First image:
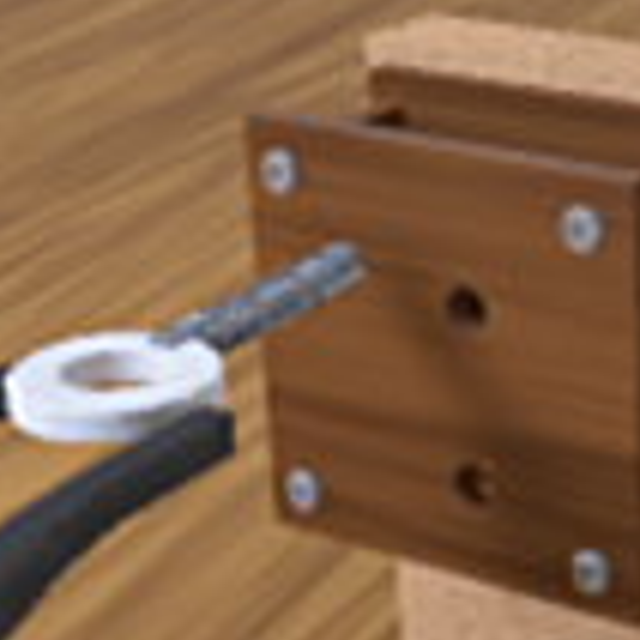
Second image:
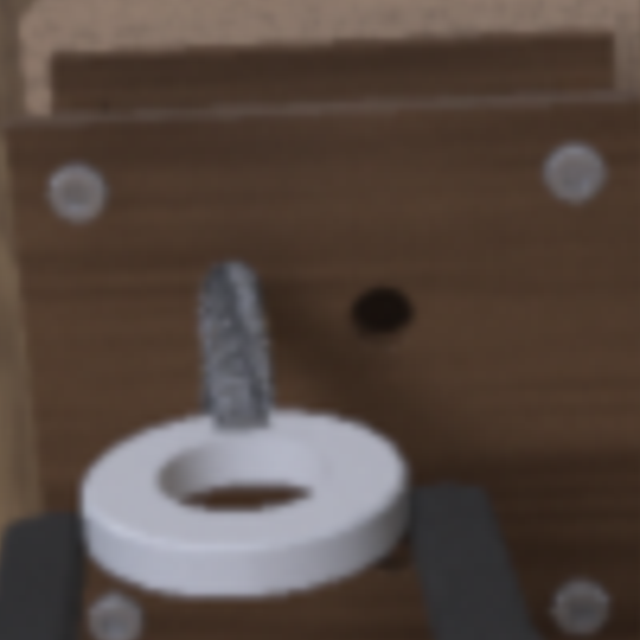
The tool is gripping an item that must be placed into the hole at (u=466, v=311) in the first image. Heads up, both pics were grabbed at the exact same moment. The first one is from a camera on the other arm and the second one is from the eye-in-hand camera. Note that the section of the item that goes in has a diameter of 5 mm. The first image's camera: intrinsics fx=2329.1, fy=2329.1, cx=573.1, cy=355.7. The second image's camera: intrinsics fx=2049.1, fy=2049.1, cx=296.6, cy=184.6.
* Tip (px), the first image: [344, 264]
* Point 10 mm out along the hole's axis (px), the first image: [407, 341]
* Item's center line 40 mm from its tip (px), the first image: [96, 395]
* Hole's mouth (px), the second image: [382, 318]
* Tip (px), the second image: [231, 290]
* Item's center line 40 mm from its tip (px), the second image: [246, 517]
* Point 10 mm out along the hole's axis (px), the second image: [382, 366]
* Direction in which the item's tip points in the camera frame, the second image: [-0.05, -0.28, 0.96]
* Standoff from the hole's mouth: 5.5 mm
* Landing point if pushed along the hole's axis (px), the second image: [236, 267]
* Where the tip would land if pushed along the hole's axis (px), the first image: [377, 249]
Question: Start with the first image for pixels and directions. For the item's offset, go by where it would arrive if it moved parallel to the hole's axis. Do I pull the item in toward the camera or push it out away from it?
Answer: Pull it in toward the camera, 7.5 mm.
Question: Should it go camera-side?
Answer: Yes.
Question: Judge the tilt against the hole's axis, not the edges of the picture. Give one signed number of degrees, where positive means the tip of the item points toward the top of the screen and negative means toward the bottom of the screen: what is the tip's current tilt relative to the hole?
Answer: 2
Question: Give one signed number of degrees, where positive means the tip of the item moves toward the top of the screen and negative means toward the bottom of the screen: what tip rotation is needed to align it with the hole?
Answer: -2
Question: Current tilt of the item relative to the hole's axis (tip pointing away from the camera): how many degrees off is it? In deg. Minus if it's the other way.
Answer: 5
